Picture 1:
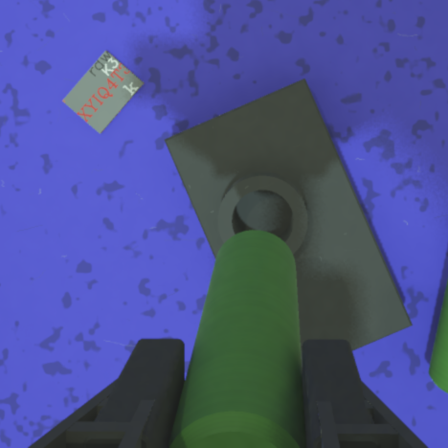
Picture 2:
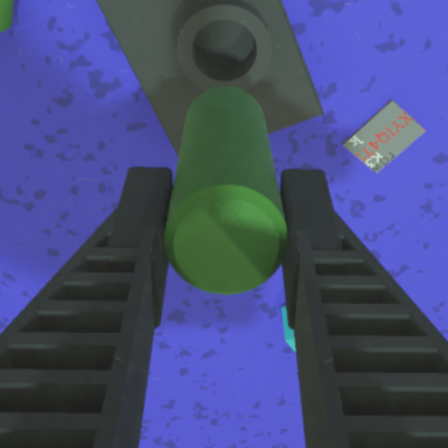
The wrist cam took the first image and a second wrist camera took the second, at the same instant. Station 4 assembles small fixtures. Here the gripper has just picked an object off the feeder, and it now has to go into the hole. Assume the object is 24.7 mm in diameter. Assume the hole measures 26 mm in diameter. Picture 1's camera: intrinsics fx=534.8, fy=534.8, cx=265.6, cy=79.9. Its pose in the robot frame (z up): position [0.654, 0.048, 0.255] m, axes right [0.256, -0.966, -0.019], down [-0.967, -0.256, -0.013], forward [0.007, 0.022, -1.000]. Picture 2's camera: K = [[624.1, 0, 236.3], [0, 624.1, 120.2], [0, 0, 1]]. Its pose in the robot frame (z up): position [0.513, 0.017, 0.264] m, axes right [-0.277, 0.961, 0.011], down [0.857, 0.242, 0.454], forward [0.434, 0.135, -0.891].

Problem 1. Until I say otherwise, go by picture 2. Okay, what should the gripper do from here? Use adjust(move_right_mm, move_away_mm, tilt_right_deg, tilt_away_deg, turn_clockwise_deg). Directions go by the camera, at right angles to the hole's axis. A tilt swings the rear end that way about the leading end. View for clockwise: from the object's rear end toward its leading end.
adjust(-0.7, -1.2, 0, 9, 0)
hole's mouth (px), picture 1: x=262, y=220
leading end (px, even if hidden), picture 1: x=255, y=265
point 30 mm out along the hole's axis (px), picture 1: x=260, y=241
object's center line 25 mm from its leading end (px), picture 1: x=251, y=311
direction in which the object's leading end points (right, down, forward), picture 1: [0.03, -0.14, 0.99]
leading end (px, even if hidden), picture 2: x=225, y=122
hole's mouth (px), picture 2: x=224, y=51
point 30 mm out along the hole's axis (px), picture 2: x=223, y=81
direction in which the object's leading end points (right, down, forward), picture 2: [-0.02, -0.31, 0.95]
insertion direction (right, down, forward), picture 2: [-0.01, -0.45, 0.89]
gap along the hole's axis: 59.7 mm
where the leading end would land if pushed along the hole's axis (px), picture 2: x=226, y=54
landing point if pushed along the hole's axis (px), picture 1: x=261, y=217
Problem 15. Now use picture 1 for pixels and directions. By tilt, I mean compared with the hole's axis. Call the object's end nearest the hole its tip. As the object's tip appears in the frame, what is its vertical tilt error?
Tip tilted up
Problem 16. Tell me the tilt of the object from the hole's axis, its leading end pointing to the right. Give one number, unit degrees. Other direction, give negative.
0
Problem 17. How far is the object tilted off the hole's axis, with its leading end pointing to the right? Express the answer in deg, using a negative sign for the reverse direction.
0
